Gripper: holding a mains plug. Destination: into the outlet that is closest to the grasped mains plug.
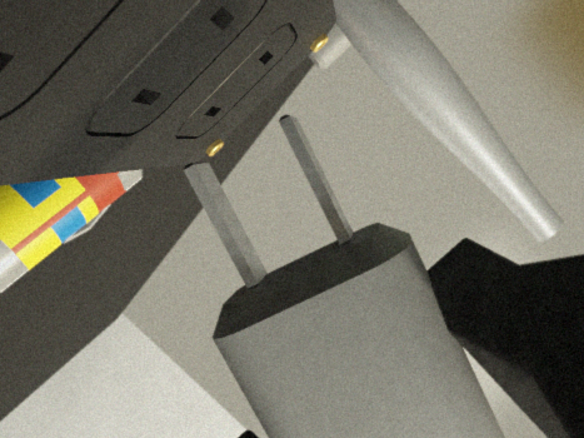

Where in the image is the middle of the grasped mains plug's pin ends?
[240, 140]

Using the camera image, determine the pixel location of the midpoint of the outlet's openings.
[184, 58]

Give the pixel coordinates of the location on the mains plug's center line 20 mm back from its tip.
[315, 285]

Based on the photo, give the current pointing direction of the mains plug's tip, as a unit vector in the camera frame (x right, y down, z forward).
[-0.43, -0.88, -0.22]

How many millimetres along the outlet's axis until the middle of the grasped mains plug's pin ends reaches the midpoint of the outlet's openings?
10.7 mm

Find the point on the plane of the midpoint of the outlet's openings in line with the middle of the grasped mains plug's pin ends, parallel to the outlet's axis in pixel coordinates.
[175, 71]

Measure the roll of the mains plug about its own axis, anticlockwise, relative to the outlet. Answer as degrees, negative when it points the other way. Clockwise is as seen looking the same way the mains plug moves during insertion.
2

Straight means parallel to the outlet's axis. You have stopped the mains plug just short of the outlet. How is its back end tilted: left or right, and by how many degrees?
Left, 17°

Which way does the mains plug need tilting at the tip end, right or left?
Left

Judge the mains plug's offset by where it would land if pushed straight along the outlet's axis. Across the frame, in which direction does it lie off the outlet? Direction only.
left

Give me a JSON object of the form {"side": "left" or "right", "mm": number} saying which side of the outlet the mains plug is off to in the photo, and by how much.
{"side": "left", "mm": 1.8}

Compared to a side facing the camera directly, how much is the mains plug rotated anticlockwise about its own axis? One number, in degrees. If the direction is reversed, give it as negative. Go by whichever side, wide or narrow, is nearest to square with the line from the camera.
11
